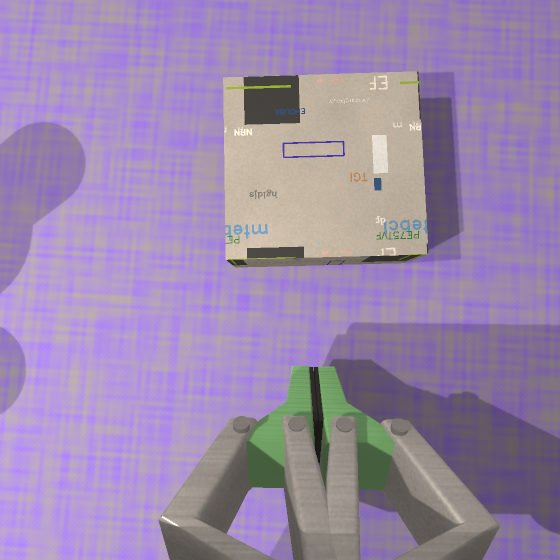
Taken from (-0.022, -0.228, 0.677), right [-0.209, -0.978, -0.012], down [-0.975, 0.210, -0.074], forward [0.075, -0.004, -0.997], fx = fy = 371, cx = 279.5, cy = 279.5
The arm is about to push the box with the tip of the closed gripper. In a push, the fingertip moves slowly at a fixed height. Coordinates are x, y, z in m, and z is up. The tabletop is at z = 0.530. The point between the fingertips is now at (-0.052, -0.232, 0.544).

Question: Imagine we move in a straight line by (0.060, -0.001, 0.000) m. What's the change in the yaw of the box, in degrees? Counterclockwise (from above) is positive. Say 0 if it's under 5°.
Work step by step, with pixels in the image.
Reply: The push goes from (312, 388) to (280, 222).
In the image, it goes mostly up.
The center of mass is at (320, 176).
The push's line passes left of the center of mass.
Pushing up, left of the center of mass, turns it clockwise.
Answer: -13
